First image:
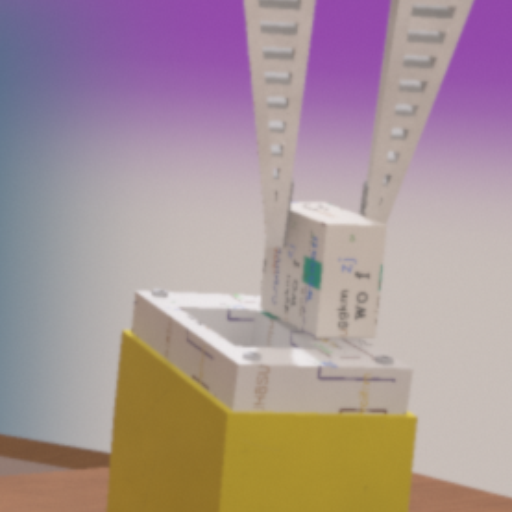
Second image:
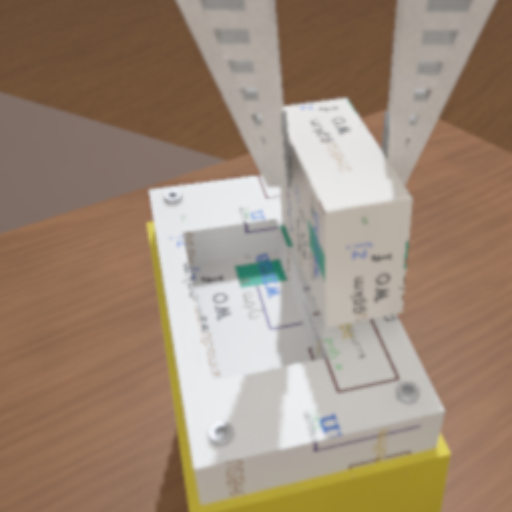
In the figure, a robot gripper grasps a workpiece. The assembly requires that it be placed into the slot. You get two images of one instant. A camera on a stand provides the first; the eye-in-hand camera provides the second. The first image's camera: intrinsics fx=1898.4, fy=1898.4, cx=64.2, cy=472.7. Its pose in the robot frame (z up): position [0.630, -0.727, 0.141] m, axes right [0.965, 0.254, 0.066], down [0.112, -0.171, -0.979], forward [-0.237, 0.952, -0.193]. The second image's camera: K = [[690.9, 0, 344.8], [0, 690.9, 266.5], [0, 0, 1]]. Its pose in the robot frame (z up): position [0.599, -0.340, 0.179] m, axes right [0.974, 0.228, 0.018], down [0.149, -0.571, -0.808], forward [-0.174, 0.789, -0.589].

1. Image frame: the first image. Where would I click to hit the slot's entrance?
(245, 327)
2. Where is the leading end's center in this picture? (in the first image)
(315, 322)
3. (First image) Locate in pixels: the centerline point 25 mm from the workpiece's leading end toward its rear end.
(324, 230)
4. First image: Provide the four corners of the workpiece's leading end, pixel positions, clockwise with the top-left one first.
(259, 308), (315, 308), (375, 338), (315, 338)
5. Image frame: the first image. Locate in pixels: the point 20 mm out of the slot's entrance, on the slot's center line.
(254, 252)
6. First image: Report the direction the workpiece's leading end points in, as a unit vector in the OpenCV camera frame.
[-0.06, 0.96, 0.27]
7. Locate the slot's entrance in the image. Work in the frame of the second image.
(248, 289)
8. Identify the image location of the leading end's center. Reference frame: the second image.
(336, 260)
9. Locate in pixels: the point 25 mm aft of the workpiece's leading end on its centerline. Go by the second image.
(337, 168)
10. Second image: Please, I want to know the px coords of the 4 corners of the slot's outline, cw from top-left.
(181, 232), (276, 218), (328, 357), (212, 381)
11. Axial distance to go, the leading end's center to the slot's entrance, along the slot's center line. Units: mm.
1.2 mm
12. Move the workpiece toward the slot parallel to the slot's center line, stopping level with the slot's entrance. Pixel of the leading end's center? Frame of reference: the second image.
(336, 264)
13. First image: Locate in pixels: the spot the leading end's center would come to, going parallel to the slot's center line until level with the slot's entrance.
(315, 327)
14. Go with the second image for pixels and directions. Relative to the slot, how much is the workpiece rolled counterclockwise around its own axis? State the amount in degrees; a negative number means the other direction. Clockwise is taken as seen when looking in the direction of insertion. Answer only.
0
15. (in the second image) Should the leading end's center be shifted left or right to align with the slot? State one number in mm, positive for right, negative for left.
-19.8
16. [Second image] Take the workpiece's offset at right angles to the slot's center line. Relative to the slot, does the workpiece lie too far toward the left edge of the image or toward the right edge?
It lies too far toward the right edge.
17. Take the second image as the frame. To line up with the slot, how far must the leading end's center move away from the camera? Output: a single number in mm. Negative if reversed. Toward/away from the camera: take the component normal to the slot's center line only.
-8.0
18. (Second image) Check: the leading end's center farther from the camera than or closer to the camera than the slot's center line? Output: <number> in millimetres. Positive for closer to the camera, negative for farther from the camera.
-8.0
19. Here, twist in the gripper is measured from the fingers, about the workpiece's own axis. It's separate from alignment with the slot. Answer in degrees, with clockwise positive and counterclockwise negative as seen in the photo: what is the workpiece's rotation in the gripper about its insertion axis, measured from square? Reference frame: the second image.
-17°
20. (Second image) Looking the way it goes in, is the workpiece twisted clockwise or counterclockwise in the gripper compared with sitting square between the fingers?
It's twisted counterclockwise in the gripper.
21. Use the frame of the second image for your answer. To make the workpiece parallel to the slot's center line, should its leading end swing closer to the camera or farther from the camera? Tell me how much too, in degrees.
farther, 1 deg
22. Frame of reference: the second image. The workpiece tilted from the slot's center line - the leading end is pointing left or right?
right
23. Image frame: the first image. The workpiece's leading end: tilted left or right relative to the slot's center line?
right
